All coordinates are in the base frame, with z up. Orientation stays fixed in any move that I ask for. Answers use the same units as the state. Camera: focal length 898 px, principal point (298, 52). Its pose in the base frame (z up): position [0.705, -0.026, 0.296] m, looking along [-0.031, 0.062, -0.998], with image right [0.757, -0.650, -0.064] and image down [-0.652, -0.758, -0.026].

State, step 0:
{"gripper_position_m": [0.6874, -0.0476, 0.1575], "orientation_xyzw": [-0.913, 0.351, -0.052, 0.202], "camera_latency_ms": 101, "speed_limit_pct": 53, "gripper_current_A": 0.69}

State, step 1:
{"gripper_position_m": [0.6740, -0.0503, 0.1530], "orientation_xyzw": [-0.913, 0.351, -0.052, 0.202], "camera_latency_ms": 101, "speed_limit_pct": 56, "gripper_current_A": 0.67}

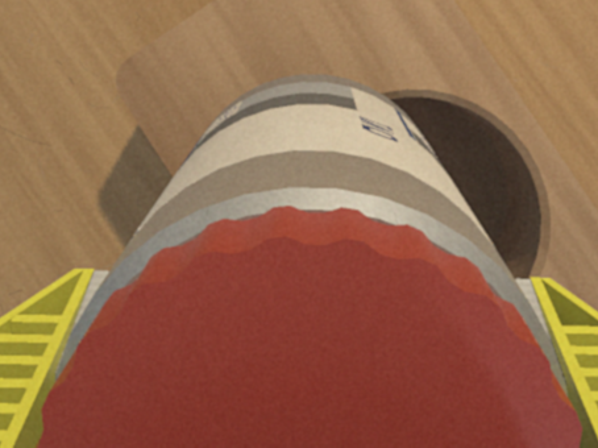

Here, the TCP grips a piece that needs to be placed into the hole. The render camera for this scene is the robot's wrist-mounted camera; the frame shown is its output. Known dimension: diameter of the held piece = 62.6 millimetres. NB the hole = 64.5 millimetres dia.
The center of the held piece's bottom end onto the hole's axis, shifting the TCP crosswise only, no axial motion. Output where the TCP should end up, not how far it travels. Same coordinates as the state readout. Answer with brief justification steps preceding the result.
Now at [0.6740, -0.0503, 0.1530]
Move by [0.0150, -0.0225, 0.0000]
x: 0.6740 + 0.0150 = 0.6890
y: -0.0503 - 0.0225 = -0.0728
z: 0.1530 + 0.0000 = 0.1530
Answer: [0.6890, -0.0728, 0.1530]
